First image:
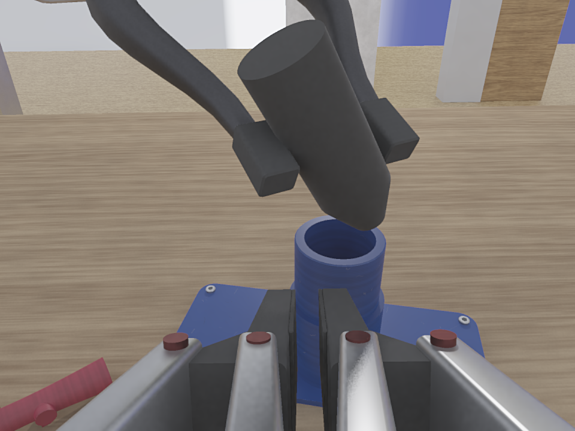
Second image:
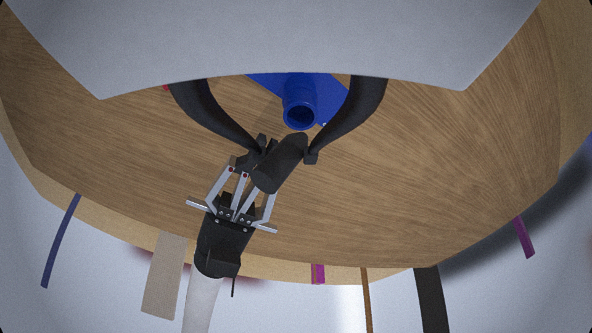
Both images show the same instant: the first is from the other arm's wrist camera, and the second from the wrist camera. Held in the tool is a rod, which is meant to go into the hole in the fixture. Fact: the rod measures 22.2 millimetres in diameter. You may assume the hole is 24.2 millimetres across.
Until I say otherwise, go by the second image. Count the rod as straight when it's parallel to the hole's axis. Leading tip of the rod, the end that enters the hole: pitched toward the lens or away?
Away
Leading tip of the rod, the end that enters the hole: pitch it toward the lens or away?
Toward the lens
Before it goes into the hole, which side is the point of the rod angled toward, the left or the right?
It's angled toward the right.
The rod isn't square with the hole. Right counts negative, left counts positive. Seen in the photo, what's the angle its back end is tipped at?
29°
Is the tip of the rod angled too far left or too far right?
Too far right
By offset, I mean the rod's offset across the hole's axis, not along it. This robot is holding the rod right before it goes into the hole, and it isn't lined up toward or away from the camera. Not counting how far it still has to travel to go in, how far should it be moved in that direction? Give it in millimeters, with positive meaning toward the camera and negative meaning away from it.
+11.3 mm
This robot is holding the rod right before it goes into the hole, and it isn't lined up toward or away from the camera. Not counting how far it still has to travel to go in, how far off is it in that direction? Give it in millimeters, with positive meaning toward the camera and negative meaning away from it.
-11.3 mm
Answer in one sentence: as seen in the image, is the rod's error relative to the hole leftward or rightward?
Its error is rightward.
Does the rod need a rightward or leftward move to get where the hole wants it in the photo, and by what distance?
Leftward, 1.5 mm
